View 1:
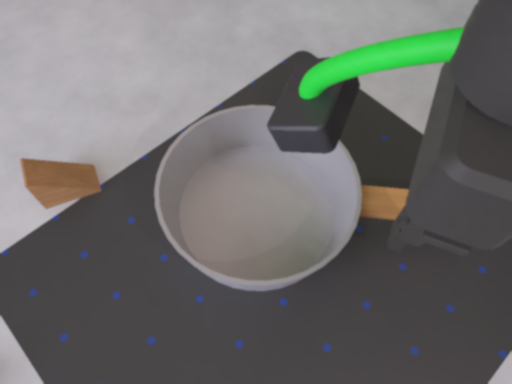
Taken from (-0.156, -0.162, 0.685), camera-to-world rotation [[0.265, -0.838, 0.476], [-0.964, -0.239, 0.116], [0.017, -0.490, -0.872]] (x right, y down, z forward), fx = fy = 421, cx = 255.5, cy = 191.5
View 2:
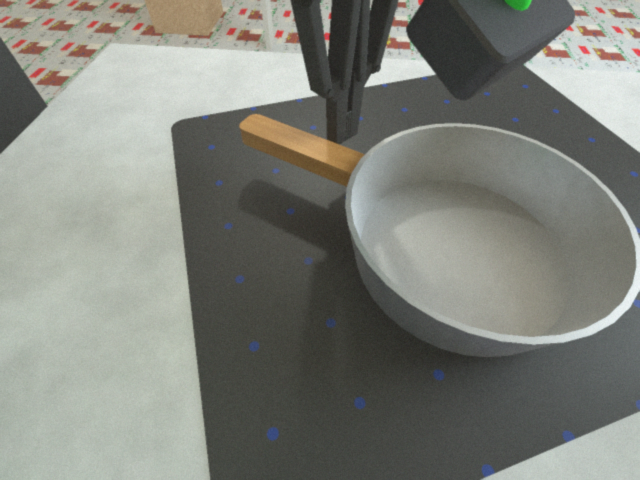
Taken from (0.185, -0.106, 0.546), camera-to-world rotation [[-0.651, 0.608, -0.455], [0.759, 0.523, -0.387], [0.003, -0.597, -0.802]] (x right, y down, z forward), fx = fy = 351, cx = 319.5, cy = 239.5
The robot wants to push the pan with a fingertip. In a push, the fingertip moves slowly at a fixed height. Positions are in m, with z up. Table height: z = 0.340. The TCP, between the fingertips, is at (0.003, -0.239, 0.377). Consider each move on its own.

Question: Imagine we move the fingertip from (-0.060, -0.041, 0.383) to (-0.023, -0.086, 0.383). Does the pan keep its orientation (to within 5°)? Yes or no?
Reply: Yes

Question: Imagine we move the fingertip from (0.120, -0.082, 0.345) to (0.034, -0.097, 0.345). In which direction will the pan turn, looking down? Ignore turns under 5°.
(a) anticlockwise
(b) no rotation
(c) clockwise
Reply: a

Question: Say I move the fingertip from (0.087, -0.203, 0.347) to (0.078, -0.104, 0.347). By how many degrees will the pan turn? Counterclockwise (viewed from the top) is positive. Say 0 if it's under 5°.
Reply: 39

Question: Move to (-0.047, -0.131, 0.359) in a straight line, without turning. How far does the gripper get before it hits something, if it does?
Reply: About 0.034 m
